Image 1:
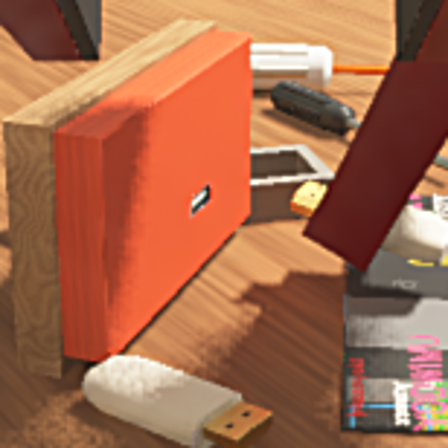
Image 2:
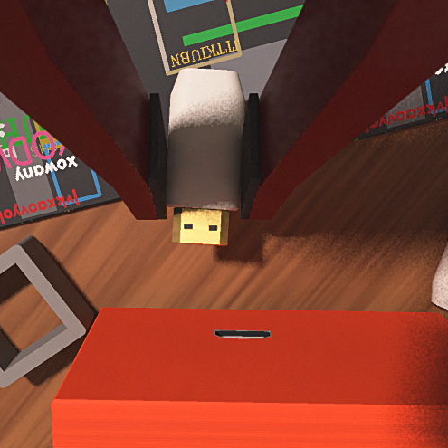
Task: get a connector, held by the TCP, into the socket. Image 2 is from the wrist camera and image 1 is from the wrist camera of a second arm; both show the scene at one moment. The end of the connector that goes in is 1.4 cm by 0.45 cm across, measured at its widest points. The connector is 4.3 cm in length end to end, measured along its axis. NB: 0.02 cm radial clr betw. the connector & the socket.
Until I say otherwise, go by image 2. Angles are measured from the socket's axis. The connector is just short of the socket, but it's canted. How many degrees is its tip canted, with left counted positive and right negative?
+2°

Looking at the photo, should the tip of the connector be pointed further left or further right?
It should be pointed further right.

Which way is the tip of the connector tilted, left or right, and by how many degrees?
Left, 2 degrees

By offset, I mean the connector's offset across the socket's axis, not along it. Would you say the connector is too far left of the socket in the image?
Yes

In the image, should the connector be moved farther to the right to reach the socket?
Yes

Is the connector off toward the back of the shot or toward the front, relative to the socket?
Toward the front

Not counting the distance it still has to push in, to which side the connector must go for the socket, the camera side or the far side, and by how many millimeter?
To the far side, 1.1 mm.

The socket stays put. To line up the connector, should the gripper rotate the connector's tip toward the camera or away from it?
Rotate the tip 12° away from the camera.
